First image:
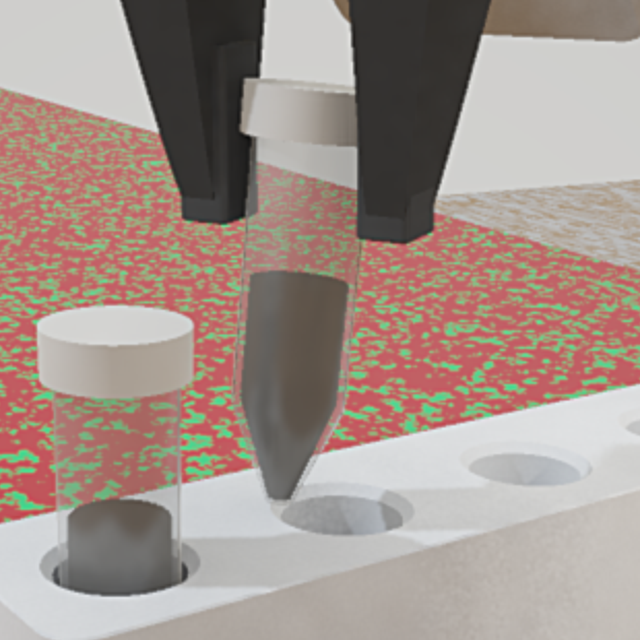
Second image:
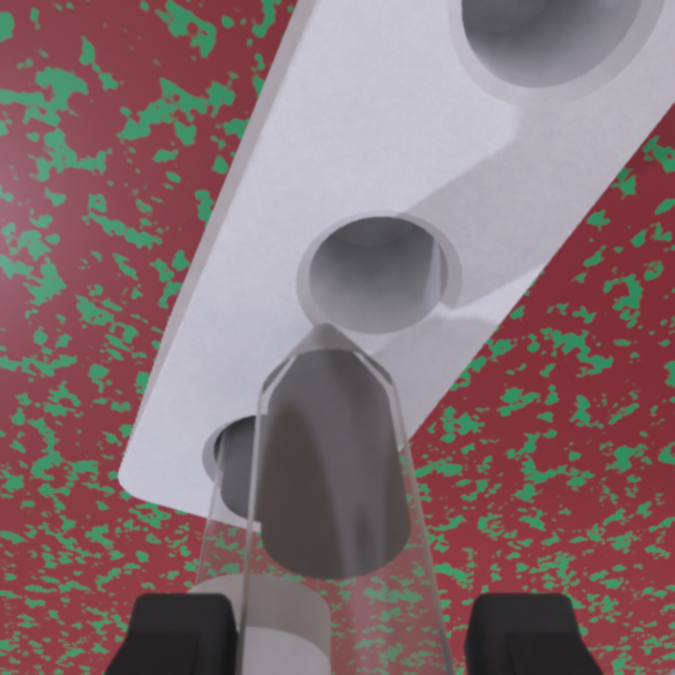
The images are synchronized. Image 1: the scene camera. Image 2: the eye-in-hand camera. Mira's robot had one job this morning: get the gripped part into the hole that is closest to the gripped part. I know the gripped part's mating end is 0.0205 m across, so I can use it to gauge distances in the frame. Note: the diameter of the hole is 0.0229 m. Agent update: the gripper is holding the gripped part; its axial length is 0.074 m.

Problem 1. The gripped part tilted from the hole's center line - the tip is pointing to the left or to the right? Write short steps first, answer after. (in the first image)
Tip at (278, 500)
50 mm back along its center line: (304, 228)
If it were straight, that would be at (284, 229)
The difference has a component of 19.7 px to the right
At about 5.82 px/mm, that's 19.7 / 5.82 = 3.4 mm
Its rear end leans asin(3.4 / 50) = 4° that way, so its tip points to the left
=> Left
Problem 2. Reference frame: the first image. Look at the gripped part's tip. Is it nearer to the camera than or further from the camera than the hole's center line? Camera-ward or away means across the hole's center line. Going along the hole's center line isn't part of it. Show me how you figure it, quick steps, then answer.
The first image: tip at (278, 500), hole at (342, 507)
The second image: tip at (324, 335), hole at (379, 285)
Let g be the gap along the axis, d the offset away from the first image's camera, and s the offset to the right in the first image
s ≈ -11.8 mm
In the first image it looks 0.8 mm out along the axis: 0.93 g + 0.37 d + 0.01 s = 0.8
In the second image it looks 7.3 mm out along the axis: 0.55 g - 0.78 d - 0.3 s = 7.3
Solving: g = 2.3 mm, d = -3.2 mm
=> Nearer
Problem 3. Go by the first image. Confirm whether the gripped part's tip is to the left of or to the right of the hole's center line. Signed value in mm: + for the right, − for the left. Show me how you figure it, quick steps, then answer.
Tip at (278, 500), hole at (342, 507)
Gap along the axis ≈ 2.3 mm
Pushed straight in, it lands at (278, 512)
Its miss has a component of 63.7 px to the left
Scale that way ≈ 5.41 px/mm
Offset = 63.7 / 5.41 = 11.8 mm
=> -11.8
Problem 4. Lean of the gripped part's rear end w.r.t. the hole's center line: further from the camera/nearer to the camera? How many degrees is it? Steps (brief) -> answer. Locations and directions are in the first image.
If it were straight, the gripped part would be seen about 68° from end-on
It's seen about 71° from end-on
Its rear end leans 71 - 68 = 3° further from the camera, so its tip points nearer to the camera
=> 3 deg further
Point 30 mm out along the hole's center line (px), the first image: (348, 352)
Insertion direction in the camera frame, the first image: [-0.03, 0.94, 0.35]
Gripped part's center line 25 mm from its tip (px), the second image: (330, 438)
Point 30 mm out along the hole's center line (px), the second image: (392, 417)
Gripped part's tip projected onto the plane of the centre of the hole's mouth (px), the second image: (324, 327)
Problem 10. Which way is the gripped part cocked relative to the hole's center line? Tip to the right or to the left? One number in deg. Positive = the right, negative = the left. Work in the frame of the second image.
-3
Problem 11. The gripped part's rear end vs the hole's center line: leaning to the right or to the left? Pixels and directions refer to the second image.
Right
